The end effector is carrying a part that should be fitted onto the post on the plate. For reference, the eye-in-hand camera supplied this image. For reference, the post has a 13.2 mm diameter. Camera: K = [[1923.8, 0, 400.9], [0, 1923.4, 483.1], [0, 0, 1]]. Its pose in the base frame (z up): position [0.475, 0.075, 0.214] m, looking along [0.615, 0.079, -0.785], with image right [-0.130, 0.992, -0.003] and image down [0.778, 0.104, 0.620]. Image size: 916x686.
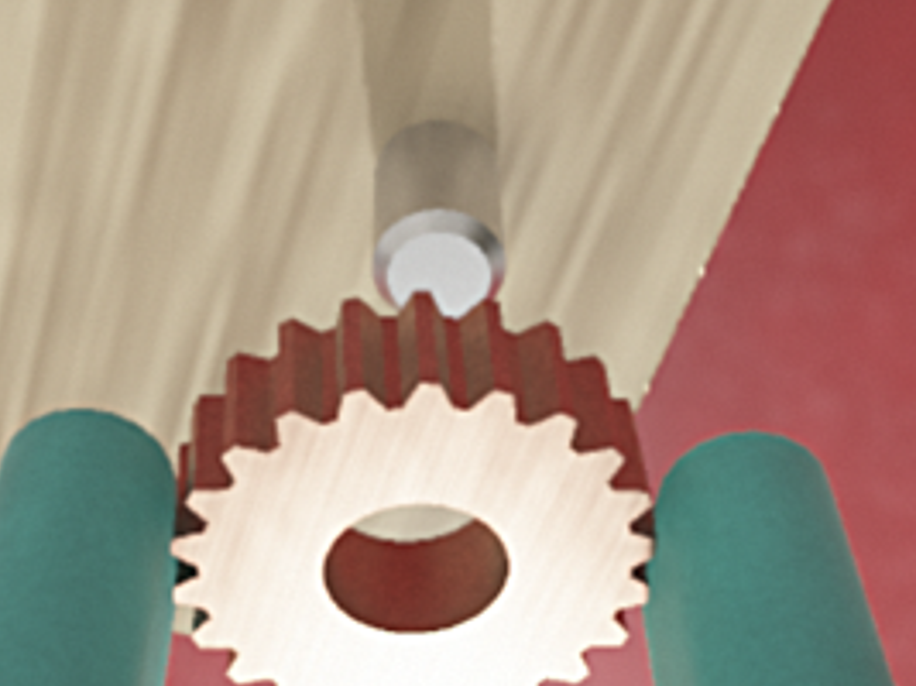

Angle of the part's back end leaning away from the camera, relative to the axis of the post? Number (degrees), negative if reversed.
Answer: 4.8

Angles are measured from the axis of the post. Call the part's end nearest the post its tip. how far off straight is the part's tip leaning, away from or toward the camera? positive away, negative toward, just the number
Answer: -4.8°

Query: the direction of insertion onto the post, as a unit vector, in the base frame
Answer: [0.00, 0.00, -1.00]

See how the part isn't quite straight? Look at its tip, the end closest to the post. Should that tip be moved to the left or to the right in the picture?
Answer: Right

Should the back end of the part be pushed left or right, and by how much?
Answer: Left, 2.5°

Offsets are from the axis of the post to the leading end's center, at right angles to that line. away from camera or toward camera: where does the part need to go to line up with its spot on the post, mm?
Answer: away from camera, 9.3 mm

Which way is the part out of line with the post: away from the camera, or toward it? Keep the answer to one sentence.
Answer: It is out of line toward the camera.

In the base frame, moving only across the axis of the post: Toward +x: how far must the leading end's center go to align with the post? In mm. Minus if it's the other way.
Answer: 8.8

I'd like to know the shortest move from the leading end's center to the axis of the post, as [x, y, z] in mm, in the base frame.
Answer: [8.8, 4.1, 0.0]
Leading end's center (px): (409, 475)
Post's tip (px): (439, 277)
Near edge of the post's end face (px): (438, 232)
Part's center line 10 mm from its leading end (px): (415, 568)
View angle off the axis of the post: 32.2°
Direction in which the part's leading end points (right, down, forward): [-0.04, -0.68, 0.73]
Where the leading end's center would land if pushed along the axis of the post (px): (409, 193)
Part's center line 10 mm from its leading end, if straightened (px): (409, 560)
